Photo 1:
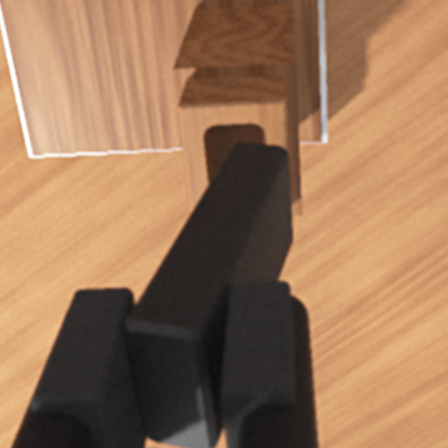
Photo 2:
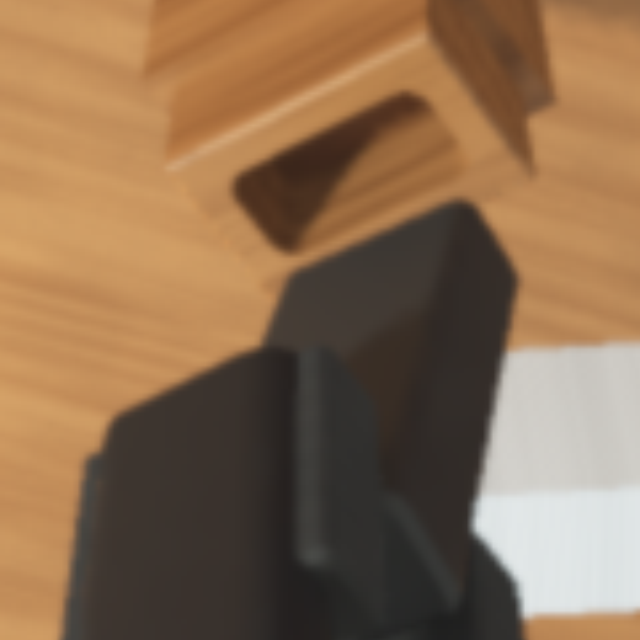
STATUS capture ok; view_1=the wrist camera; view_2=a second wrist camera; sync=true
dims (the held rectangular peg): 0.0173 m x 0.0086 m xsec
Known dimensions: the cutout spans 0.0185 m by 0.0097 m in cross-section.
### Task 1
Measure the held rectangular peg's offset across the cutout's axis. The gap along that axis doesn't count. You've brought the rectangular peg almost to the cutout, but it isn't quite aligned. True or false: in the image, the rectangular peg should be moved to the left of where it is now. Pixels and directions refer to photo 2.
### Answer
True
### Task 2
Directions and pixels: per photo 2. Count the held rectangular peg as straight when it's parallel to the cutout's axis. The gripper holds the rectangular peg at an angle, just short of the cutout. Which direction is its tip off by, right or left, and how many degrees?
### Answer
Right, 10 degrees
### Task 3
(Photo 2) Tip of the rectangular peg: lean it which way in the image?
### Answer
Left
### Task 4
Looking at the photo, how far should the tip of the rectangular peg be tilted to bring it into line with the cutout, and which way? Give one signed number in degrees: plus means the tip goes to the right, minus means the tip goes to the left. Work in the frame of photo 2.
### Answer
-10°
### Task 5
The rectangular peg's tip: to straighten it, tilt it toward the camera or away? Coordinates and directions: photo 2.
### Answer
Toward, by 11°.
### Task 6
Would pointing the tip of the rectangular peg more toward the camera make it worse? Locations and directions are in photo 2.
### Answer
No
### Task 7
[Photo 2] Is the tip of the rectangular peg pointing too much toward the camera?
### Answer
No
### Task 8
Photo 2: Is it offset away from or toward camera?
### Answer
Away
